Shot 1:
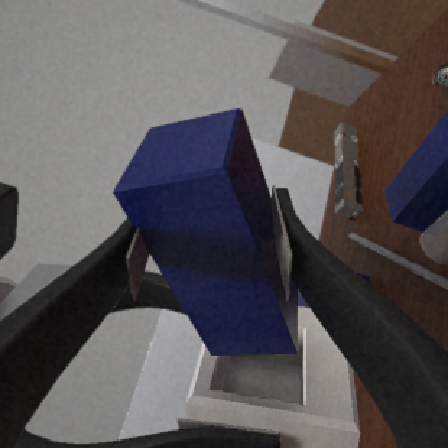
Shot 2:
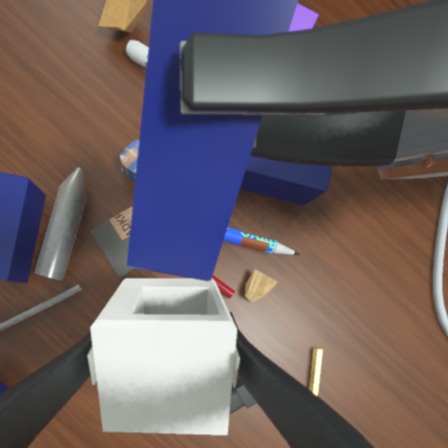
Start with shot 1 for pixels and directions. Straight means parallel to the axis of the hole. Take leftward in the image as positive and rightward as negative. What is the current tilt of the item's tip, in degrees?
-14.8°

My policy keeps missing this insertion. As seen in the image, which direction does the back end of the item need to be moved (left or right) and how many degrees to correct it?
Right, 14.8 degrees

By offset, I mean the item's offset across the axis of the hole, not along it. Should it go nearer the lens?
Yes

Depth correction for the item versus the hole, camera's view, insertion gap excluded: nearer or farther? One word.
nearer

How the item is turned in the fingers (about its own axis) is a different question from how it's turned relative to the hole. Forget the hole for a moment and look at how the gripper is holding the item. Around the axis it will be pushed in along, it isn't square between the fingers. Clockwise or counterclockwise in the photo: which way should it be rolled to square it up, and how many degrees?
counterclockwise, 8.8 degrees

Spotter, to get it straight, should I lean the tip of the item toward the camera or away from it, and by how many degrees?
Toward the camera, 9.7°

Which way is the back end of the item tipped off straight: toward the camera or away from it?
The back end is tipped toward the camera.

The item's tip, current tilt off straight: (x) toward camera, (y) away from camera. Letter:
y

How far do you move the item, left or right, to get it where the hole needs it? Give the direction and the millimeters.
1 mm right

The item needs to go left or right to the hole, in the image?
Right

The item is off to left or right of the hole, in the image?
Left
